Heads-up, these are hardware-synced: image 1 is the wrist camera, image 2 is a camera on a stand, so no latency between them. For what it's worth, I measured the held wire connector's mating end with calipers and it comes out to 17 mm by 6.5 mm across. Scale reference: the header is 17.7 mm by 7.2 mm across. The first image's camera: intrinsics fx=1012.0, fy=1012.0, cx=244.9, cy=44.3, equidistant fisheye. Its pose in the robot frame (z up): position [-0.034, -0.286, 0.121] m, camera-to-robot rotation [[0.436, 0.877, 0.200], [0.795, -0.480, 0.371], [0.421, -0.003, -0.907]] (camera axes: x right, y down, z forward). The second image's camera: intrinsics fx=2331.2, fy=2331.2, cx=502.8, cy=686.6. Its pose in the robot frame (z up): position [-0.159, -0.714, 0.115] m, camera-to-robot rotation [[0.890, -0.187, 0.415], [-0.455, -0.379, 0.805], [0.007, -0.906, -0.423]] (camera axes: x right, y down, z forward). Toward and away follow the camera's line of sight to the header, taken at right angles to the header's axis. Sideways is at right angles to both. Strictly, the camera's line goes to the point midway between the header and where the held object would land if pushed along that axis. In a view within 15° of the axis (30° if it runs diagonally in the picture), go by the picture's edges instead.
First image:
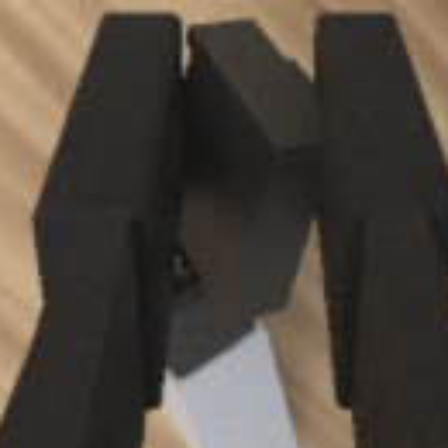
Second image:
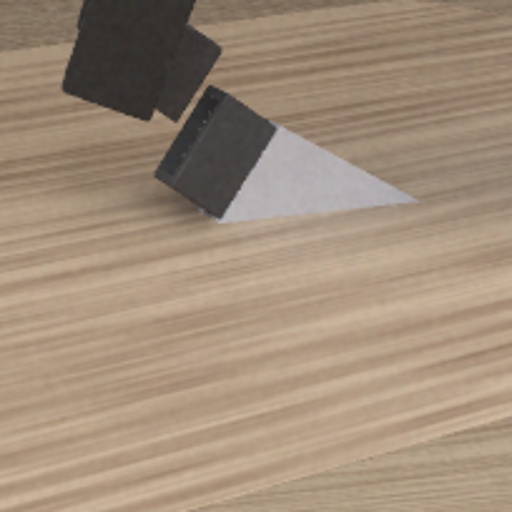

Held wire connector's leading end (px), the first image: [220, 260]
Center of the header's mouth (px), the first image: [146, 232]
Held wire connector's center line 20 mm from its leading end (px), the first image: [256, 111]
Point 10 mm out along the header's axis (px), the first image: [130, 178]
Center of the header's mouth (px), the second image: [189, 134]
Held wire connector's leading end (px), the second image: [199, 85]
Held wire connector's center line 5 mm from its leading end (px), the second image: [178, 71]
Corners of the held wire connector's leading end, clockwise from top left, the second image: [223, 48], [222, 52], [176, 123], [177, 118]
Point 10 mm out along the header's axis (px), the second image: [150, 107]
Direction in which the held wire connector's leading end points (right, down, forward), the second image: [0.81, 0.51, 0.29]
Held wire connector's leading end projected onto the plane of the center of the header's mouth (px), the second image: [208, 91]
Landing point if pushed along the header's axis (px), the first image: [222, 271]
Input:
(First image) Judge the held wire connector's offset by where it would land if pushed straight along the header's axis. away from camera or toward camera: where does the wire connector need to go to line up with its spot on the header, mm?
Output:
away from camera, 7.4 mm
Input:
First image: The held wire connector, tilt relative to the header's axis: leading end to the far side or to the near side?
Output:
Near side
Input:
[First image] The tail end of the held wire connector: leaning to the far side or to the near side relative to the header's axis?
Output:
Far side
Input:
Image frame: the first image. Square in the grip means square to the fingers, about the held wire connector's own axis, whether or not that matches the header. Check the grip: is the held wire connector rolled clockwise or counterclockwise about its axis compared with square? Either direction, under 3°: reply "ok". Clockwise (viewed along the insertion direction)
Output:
Counterclockwise
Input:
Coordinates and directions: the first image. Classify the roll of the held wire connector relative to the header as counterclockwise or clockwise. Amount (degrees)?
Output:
Clockwise, 11°
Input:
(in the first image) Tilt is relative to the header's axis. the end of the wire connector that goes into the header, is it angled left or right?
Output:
left
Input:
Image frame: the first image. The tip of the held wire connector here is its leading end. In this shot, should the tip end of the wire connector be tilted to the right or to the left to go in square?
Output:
It should be tilted to the right.
